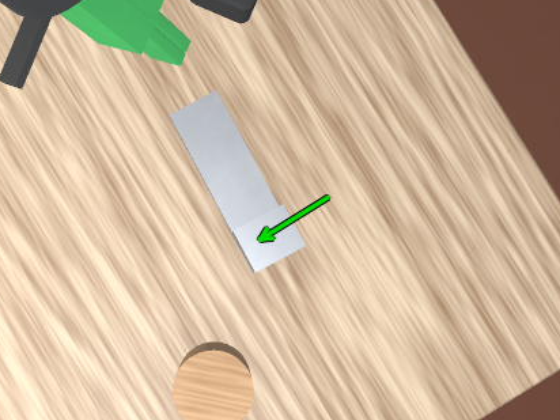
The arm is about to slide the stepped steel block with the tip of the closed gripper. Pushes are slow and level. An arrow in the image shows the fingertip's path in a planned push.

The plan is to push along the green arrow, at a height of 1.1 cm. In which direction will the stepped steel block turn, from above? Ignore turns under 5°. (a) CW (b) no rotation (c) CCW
a
